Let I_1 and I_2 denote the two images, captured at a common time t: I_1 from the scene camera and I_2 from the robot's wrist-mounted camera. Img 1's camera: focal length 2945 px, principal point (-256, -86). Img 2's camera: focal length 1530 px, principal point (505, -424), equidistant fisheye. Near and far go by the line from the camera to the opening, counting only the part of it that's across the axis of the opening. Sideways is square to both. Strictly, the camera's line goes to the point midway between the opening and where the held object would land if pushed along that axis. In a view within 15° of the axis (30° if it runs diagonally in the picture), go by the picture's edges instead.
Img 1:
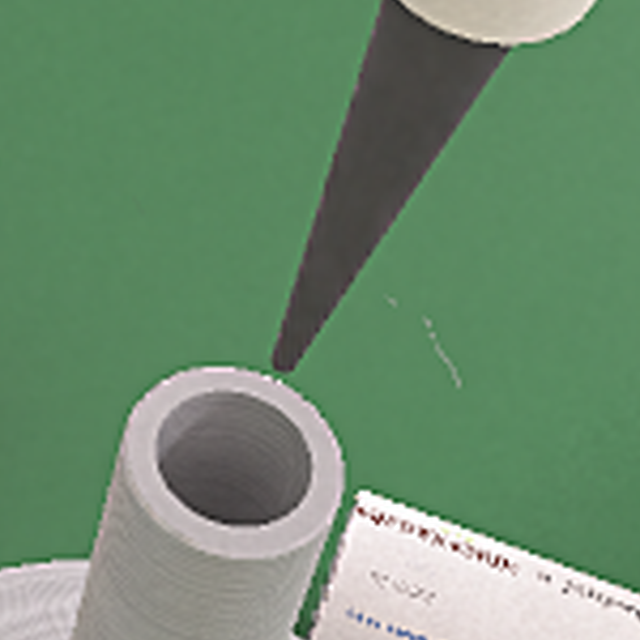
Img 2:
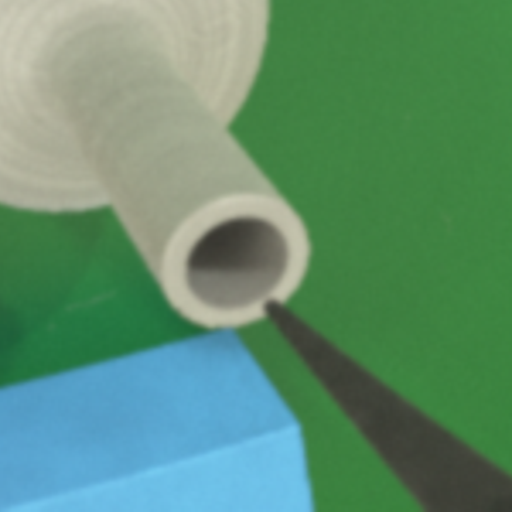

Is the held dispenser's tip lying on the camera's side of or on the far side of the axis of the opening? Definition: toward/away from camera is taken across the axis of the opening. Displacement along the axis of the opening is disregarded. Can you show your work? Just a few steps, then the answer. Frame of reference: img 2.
Img 2: leading end at (271, 306), opening at (237, 264)
Img 1: leading end at (283, 362), opening at (233, 457)
Let g be the gap along the axis, d the offset away from img 2's camera, and s the offset to the right in img 2
s ≈ 0.2 mm
In img 2 it looks 5.8 mm out along the axis: 0.6 g + 0.8 d = 5.8
In img 1 it looks 8.3 mm out along the axis: 0.55 g - 0.68 d - 0.48 s = 8.3
Solving: g = 12.6 mm, d = -2.2 mm
Answer: Camera's side
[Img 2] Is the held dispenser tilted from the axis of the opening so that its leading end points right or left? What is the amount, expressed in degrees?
Left, 5 deg
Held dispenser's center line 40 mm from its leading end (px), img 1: (421, 72)
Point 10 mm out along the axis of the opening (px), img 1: (255, 390)
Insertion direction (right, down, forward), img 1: [-0.04, 0.67, 0.74]
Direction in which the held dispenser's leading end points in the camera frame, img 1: [-0.09, 0.61, 0.79]
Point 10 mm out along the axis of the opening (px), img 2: (269, 307)
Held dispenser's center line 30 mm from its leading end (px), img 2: (414, 446)
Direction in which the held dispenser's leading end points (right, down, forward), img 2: [-0.56, -0.07, 0.82]
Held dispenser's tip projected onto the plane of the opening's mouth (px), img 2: (230, 251)
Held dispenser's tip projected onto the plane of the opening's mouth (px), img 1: (255, 447)
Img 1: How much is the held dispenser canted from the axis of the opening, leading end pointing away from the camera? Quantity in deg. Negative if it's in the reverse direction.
3
